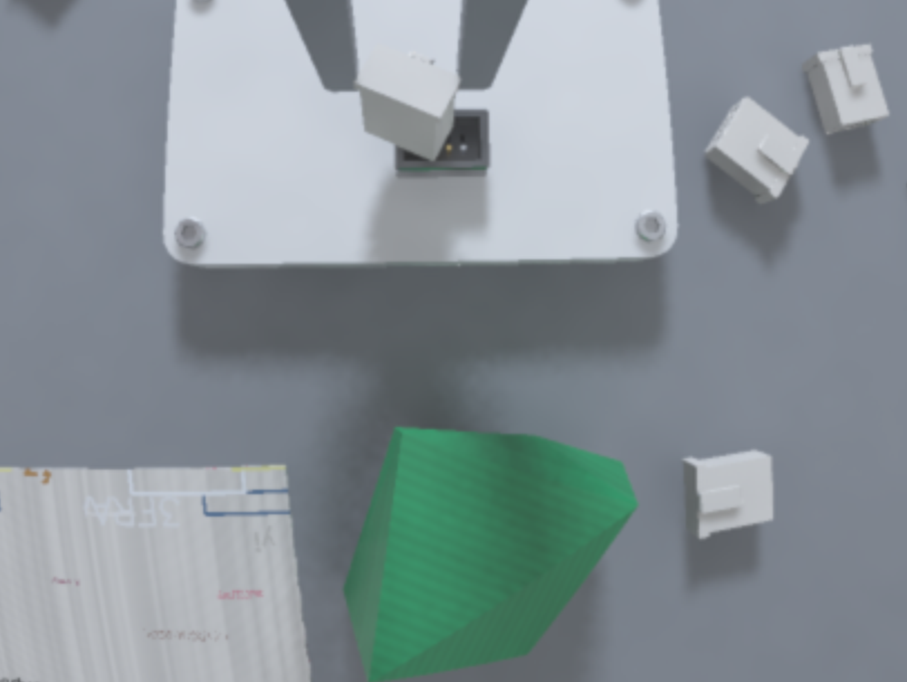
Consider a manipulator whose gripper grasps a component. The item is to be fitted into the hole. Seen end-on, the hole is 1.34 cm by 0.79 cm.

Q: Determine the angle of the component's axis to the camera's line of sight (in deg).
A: 28°
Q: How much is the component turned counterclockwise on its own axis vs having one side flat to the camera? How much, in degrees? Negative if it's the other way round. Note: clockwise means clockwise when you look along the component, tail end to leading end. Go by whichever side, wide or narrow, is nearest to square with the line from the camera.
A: -26
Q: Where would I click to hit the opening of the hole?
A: (442, 138)
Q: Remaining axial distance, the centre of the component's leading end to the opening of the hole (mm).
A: Hard to tell when looking along the axis: probably 0 to 4 mm. A look from the side would help.
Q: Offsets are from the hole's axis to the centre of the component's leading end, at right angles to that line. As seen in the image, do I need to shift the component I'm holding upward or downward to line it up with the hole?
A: downward
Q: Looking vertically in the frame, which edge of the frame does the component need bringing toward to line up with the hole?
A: The bottom edge
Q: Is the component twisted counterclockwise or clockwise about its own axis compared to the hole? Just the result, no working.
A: Clockwise
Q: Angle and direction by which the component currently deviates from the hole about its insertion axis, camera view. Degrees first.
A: 26° clockwise
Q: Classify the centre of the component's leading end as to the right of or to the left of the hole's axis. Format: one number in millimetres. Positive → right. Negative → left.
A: -6
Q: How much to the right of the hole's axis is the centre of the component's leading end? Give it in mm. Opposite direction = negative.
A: -6
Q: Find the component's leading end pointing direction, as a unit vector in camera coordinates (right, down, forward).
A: [0.00, 0.37, 0.93]
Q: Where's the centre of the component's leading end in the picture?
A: (408, 129)
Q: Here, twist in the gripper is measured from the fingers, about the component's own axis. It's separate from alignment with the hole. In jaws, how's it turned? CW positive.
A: +26°
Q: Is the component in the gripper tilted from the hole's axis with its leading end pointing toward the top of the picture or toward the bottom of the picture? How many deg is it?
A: Down, 14°
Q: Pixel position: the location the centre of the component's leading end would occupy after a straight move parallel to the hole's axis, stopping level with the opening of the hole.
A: (408, 132)
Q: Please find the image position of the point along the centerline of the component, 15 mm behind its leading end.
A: (408, 82)
